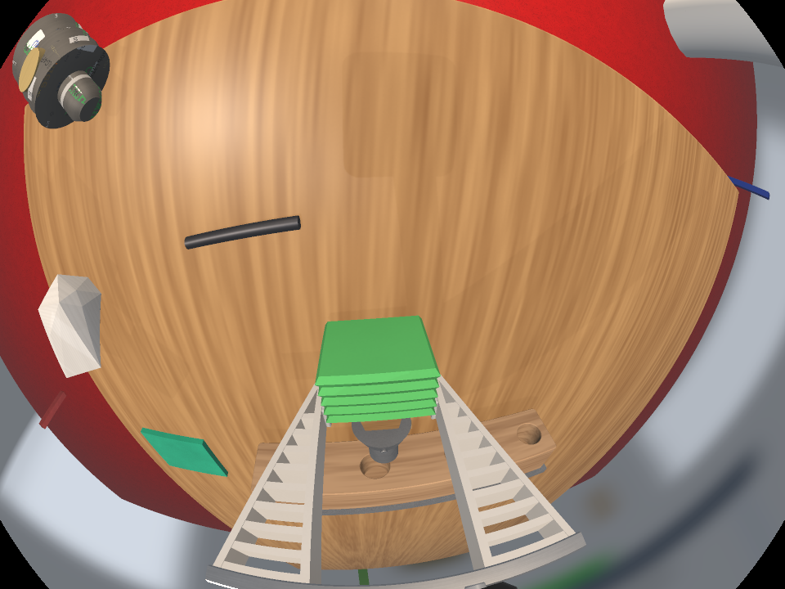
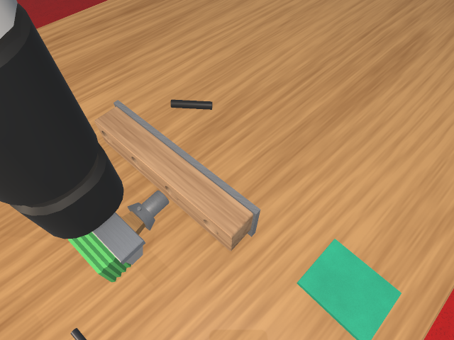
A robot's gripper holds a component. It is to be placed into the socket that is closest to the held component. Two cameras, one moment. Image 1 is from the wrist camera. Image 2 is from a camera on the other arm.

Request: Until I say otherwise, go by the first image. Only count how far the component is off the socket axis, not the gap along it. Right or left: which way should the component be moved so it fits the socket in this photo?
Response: left
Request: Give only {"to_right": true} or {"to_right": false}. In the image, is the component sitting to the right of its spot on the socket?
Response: {"to_right": true}
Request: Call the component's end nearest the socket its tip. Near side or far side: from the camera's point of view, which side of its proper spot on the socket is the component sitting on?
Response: Far side
